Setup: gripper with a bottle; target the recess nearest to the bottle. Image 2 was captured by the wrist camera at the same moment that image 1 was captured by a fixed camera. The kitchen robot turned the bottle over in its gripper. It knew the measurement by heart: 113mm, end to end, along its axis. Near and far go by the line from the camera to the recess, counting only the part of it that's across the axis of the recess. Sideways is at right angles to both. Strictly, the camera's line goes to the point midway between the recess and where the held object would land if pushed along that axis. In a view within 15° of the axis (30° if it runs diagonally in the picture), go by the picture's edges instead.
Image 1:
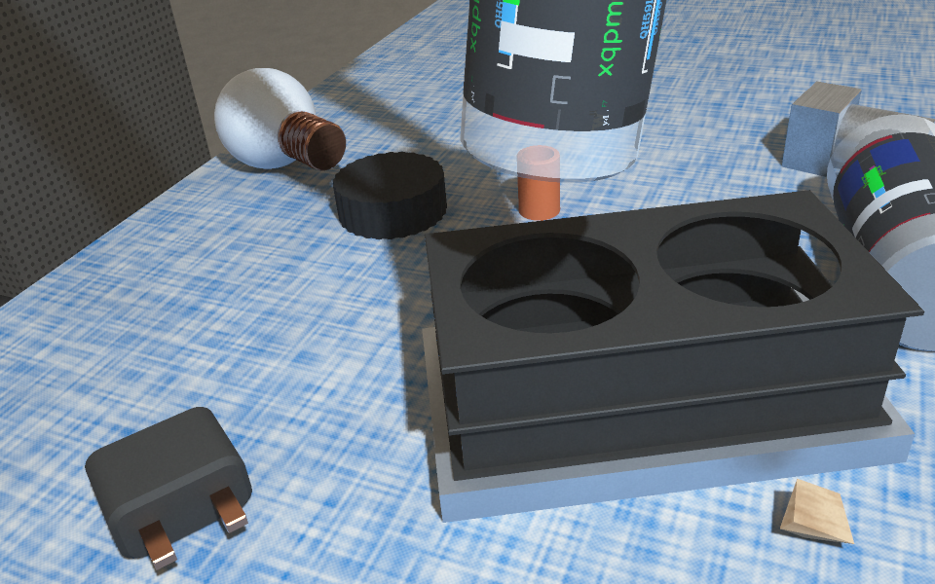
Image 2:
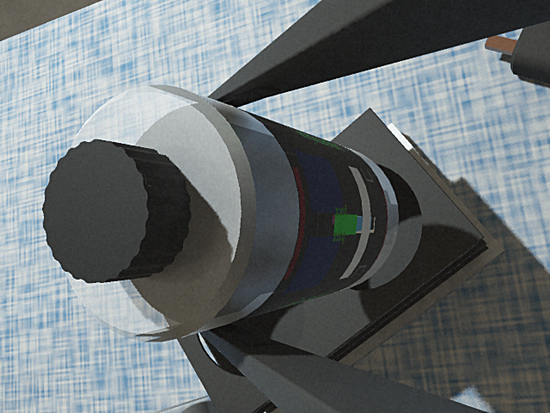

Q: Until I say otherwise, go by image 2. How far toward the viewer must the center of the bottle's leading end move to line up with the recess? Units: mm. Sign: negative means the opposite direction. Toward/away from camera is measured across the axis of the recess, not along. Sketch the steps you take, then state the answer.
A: Image 2: leading end at [329, 218], recess at [355, 224]
Image 1: leading end at [547, 150], recess at [548, 278]
Let g be the gap along the axis, d the offset away from image 2's camera, and s the offset downward in image 2
s ≈ 2.5 mm
In image 2 it looks 9.3 mm out along the axis: 0.29 g + 0.96 d - 0.02 s = 9.3
In image 1 it looks 37.5 mm out along the axis: 0.83 g - 0.47 d + 0.31 s = 37.5
Solving: g = 42.5 mm, d = -3.1 mm
Final answer: -3.1
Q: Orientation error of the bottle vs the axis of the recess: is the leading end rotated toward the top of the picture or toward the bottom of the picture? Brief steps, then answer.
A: Leading end at [329, 218]
50 mm back along its center line: [262, 216]
If it were straight, that would be at [275, 190]
The difference has a component of 28.5 px toward the bottom of the picture
At about 3.58 px/mm, that's 28.5 / 3.58 = 8.0 mm
Its back end leans asin(8.0 / 50) = 9° that way, so its leading end points toward the top of the picture
Final answer: Up
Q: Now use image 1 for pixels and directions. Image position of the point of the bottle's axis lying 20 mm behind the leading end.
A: [556, 82]
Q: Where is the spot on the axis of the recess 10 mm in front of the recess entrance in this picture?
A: [548, 251]
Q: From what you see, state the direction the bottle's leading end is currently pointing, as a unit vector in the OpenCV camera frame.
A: [-0.07, 0.86, 0.50]
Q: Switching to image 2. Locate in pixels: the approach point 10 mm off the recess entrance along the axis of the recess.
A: [349, 221]
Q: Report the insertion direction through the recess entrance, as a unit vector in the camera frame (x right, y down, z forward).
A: [0.39, 0.17, 0.91]
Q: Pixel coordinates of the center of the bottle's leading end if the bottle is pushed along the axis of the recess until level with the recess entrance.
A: [359, 233]
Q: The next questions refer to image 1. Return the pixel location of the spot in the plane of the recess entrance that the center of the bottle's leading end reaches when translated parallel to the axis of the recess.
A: [549, 271]
